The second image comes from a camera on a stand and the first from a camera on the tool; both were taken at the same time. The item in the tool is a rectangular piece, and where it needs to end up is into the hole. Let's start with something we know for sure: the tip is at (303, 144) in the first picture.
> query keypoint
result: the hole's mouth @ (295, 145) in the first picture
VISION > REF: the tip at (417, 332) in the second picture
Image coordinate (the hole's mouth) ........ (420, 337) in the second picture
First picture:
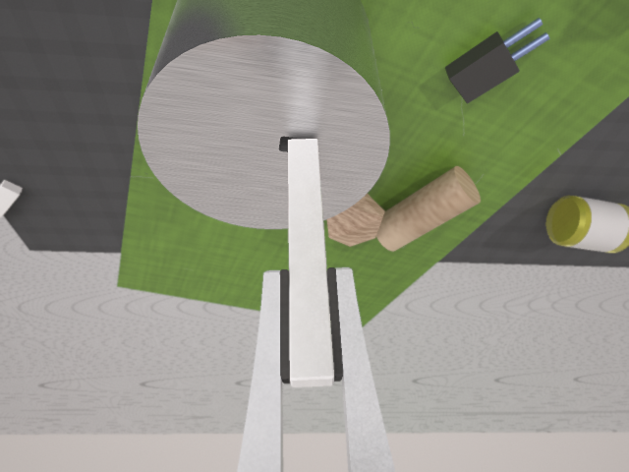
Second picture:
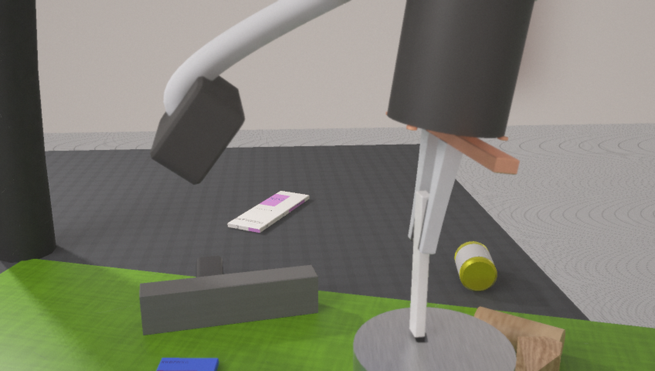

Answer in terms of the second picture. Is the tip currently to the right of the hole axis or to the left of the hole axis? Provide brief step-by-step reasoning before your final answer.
Tip at (417, 332), hole at (420, 337)
Gap along the axis ≈ 1.3 mm
Pushed straight in, it lands at (416, 334)
Its miss has a component of 4.1 px left
Scale that way ≈ 1.92 px/mm
Offset = 4.1 / 1.92 = 2.1 mm
Final answer: left

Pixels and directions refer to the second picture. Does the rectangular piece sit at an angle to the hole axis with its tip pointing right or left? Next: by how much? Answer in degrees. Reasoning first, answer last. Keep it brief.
Tip at (417, 332)
50 mm back along its center line: (421, 244)
If it were straight, that would be at (421, 245)
The difference has a component of 0.4 px left
At about 2.0 px/mm, that's 0.4 / 2.0 = 0.2 mm
Its rear end leans asin(0.2 / 50) = 0° that way
Final answer: 0°

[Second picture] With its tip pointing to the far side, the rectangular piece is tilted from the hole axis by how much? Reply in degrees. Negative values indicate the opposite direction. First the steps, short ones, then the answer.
If it were straight, the rectangular piece would be seen about 59° from end-on
It's seen about 60° from end-on
Its rear end leans 60 - 59 = 1° to the far side, so its tip points to the near side
Final answer: -1

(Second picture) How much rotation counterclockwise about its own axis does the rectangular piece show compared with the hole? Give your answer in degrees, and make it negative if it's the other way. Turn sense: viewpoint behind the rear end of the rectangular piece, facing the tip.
10

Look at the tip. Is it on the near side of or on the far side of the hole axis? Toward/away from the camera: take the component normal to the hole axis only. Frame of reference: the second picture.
far side

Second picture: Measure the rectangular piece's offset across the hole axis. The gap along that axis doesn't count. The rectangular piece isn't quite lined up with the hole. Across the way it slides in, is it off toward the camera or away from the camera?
away

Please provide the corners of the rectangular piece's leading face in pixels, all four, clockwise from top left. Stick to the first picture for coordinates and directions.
(289, 139), (316, 138), (316, 149), (290, 150)

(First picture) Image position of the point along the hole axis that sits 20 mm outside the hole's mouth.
(295, 190)

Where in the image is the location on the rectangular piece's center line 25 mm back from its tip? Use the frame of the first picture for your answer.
(305, 202)

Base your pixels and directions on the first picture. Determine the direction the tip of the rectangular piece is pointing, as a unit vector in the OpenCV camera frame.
[-0.04, -0.80, 0.60]

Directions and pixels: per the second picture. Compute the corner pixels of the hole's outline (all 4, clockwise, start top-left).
(413, 331), (425, 331), (428, 342), (416, 342)

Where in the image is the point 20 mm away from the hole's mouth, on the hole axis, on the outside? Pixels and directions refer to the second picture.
(422, 303)

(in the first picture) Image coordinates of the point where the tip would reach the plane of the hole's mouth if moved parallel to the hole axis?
(302, 142)
